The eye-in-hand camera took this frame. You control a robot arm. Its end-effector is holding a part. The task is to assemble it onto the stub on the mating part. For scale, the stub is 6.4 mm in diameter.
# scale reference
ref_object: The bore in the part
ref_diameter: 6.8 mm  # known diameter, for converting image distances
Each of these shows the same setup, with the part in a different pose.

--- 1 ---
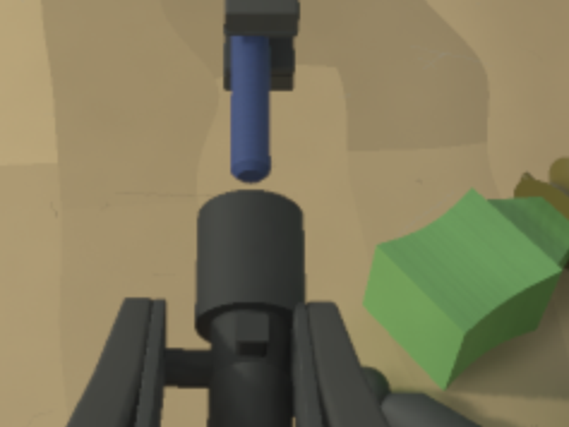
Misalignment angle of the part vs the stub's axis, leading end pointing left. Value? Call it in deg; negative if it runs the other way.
0

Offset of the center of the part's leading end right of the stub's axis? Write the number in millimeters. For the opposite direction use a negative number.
0

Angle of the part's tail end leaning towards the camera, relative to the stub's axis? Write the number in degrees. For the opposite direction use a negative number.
0
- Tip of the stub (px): [250, 177]
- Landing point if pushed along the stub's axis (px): [250, 177]
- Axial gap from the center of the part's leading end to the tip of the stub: 7 mm

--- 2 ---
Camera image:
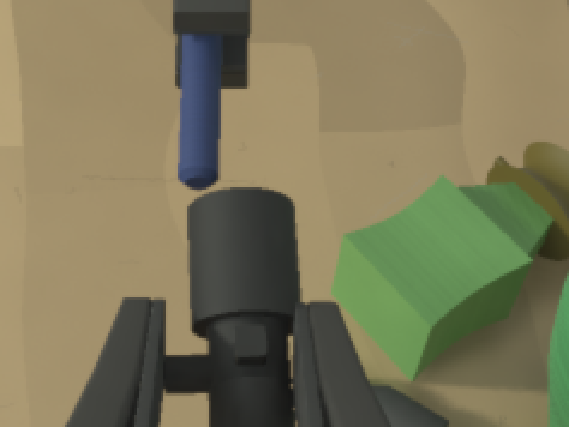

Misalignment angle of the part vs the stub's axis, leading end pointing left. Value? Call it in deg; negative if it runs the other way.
3

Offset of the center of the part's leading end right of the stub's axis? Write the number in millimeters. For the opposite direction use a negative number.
6

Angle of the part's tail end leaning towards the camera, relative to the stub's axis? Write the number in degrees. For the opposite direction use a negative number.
-7
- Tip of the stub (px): [198, 183]
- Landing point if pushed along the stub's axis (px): [240, 191]
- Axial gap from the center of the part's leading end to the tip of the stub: 3 mm

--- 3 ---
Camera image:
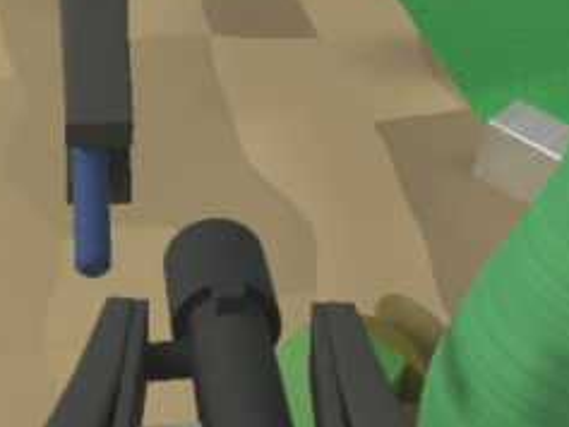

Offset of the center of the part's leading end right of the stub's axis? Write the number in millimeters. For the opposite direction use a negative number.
20

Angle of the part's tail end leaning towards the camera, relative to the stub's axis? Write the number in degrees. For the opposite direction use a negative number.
18
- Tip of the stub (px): [93, 270]
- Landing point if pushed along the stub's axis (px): [210, 234]
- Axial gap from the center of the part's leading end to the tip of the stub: 6 mm

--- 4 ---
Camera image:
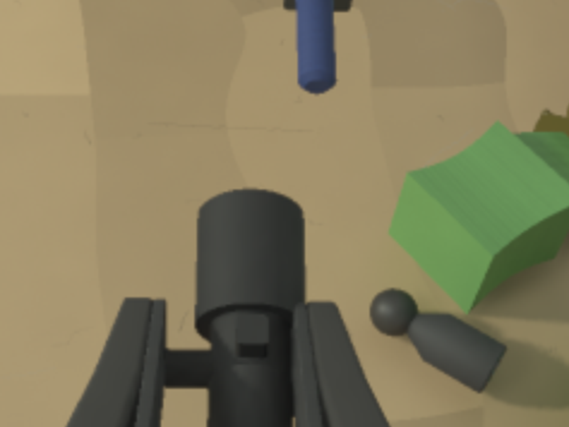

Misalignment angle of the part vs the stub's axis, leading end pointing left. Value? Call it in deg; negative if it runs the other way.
0

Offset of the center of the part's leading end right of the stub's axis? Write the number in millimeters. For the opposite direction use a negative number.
-11

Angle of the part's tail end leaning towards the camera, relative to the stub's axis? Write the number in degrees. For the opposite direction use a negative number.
0
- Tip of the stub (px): [317, 87]
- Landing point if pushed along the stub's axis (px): [250, 82]
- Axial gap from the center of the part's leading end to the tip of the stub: 25 mm

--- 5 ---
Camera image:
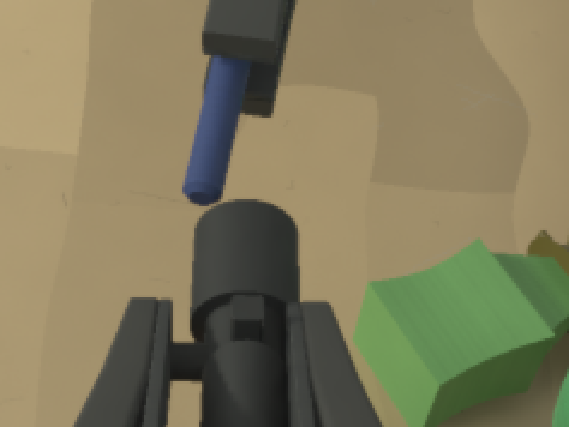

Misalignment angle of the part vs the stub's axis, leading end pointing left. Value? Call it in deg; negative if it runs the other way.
7

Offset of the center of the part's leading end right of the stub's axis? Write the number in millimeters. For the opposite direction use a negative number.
8

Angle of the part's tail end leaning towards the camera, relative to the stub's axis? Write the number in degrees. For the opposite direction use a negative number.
14
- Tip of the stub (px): [200, 199]
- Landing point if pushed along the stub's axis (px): [248, 221]
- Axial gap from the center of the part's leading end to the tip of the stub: 2 mm

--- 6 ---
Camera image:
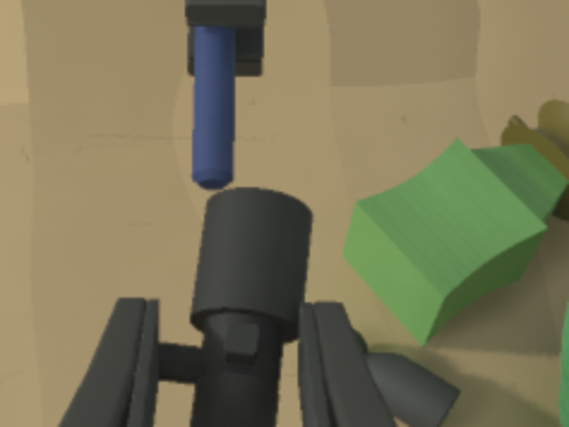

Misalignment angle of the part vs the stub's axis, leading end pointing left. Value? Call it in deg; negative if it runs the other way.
-6

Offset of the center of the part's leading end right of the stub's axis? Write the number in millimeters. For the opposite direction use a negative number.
7

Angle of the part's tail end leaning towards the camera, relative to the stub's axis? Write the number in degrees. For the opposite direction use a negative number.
0
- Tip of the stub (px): [212, 184]
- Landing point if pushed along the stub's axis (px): [259, 203]
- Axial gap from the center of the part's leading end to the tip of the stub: 1 mm

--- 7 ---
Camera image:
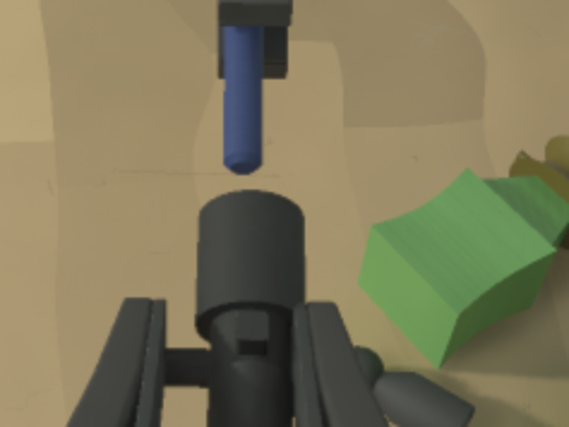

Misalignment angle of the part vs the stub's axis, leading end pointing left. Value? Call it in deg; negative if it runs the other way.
0

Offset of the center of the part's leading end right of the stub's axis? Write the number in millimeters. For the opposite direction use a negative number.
1

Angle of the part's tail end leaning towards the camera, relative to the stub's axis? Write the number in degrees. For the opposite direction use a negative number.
3
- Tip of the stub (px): [242, 168]
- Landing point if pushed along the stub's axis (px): [251, 171]
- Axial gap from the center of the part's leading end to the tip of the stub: 8 mm

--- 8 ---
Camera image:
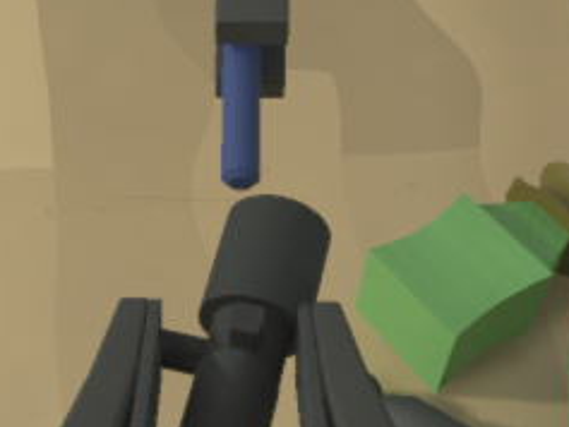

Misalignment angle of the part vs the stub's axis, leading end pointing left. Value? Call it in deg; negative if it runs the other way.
-13

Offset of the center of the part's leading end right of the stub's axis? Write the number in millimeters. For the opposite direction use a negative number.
6

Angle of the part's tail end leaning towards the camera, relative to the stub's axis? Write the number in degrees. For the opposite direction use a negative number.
7
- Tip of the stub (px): [240, 184]
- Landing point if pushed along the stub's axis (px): [278, 183]
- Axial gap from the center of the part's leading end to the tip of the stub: 8 mm
